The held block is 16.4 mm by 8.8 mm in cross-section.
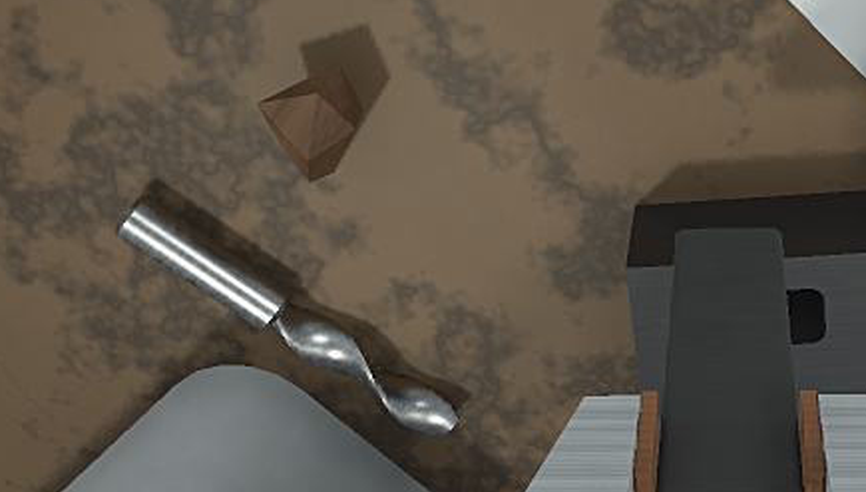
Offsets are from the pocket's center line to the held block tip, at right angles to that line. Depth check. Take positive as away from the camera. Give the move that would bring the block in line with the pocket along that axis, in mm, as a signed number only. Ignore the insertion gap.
+22
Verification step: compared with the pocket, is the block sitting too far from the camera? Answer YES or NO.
NO
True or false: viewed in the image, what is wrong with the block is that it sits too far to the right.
False
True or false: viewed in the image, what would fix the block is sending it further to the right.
True
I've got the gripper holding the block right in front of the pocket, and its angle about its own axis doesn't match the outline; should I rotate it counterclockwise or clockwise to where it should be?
Rotate it 3.6° counterclockwise.
